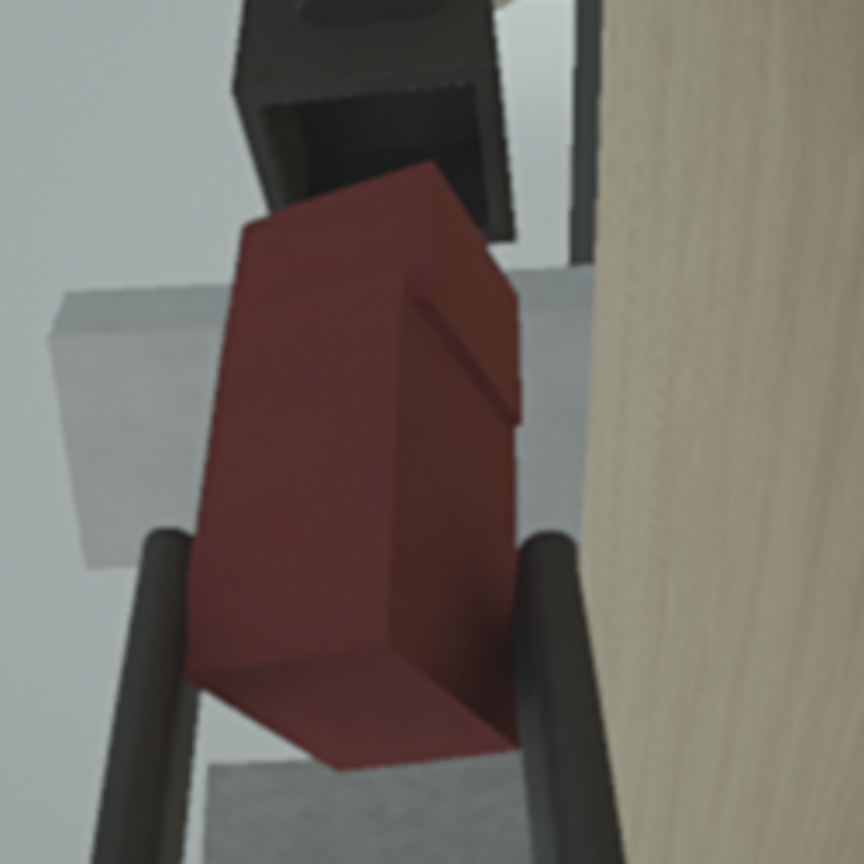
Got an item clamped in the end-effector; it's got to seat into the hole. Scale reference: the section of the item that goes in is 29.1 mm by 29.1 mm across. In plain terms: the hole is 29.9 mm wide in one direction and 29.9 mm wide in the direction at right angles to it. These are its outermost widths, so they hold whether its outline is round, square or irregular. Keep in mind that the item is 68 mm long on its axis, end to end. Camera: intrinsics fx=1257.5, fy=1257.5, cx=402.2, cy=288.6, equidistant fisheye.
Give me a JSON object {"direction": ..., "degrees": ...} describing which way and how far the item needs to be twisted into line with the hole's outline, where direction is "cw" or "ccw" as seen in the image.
{"direction": "cw", "degrees": 19}

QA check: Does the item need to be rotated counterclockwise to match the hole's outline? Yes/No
No

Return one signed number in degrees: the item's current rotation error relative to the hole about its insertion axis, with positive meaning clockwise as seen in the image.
-19

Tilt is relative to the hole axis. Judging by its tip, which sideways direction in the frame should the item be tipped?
Left

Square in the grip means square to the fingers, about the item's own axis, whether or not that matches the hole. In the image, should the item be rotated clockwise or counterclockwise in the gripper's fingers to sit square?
clockwise
